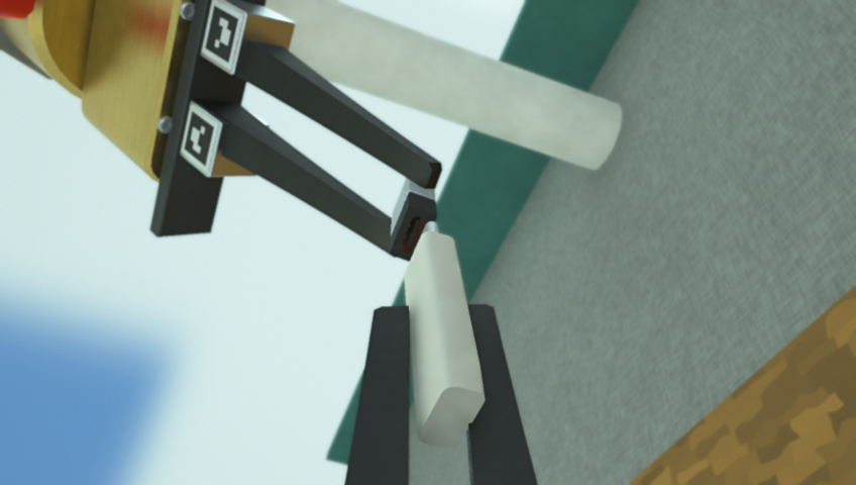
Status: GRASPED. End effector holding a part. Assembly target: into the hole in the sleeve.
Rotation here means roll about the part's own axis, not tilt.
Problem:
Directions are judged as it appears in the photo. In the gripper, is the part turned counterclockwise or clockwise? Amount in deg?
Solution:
Clockwise, 22 degrees
